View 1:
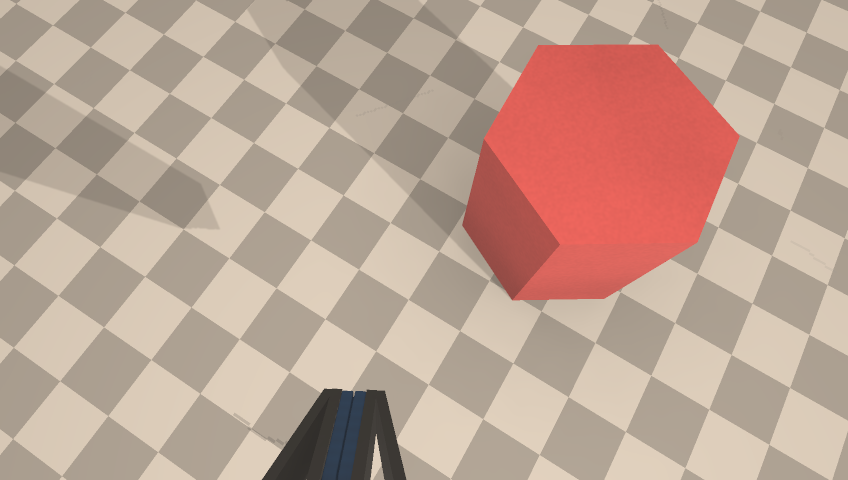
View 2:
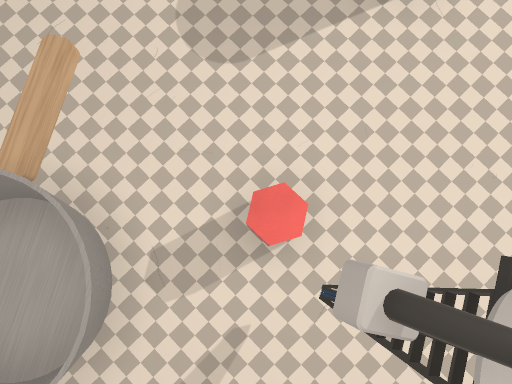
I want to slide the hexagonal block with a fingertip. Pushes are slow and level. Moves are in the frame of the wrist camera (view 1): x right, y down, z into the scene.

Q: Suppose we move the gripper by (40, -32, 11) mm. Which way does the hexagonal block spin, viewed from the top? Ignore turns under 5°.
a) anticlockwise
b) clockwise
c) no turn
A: a

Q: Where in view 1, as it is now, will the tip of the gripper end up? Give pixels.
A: (574, 219)

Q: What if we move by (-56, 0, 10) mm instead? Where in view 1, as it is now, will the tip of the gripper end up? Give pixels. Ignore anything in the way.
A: (63, 388)

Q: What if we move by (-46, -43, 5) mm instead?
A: (98, 152)

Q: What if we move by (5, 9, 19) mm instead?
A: (393, 420)
